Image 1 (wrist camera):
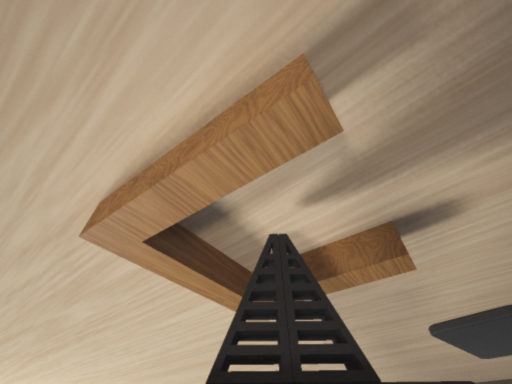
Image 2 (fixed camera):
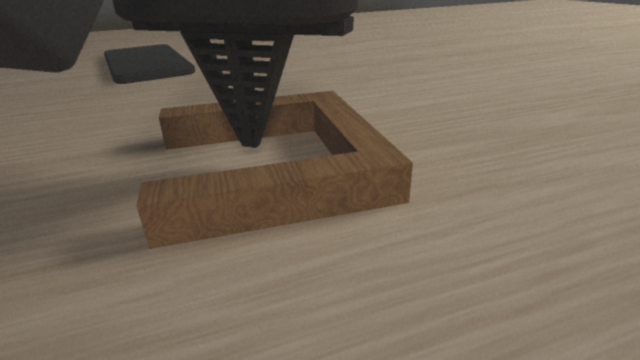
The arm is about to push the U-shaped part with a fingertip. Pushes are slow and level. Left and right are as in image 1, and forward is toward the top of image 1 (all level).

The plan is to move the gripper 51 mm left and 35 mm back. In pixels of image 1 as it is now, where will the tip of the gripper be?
(183, 273)

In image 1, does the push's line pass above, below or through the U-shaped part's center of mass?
Through it

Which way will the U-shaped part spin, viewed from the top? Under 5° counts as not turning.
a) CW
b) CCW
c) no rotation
c
